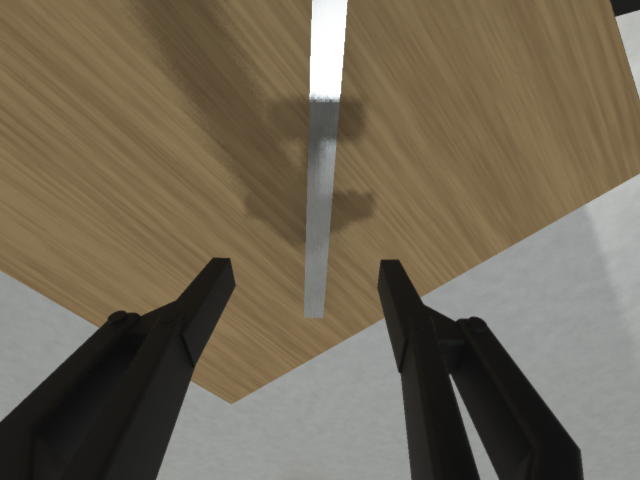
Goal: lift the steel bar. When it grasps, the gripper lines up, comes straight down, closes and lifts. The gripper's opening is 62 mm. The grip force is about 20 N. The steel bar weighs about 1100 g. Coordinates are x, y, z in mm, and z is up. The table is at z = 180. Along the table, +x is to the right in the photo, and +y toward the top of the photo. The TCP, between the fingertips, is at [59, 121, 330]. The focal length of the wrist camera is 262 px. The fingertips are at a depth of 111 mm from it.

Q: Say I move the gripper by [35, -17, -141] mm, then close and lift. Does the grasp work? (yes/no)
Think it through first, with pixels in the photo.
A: Open fingertips: [323, 197] and [390, 198]
Their height above the table: 9 mm
Way in: a finger hits the steel bar at [322, 211].
Answer: no

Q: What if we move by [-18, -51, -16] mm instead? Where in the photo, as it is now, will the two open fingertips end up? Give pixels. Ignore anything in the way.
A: [224, 327] and [332, 329]

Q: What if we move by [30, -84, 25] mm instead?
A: [302, 442] and [429, 446]

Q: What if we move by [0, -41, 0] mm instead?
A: [246, 339] and [369, 341]

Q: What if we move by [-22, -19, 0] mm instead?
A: [192, 305] and [325, 307]
